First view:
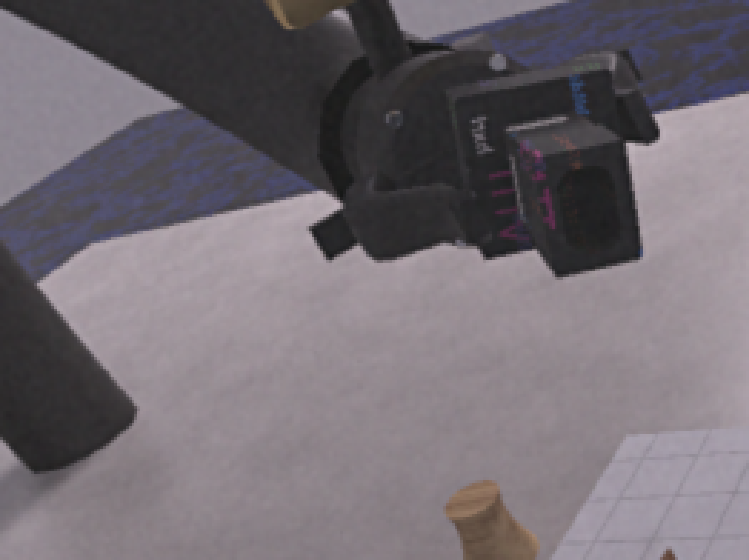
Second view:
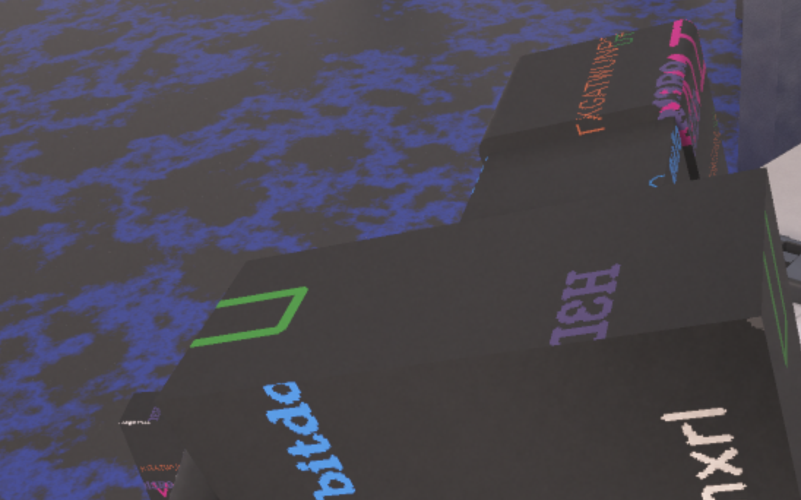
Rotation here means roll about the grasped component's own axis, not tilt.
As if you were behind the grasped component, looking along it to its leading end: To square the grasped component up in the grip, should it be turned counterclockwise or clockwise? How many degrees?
17° clockwise
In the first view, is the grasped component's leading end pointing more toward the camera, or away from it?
toward
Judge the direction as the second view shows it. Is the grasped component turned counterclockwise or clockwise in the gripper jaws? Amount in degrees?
17° counterclockwise
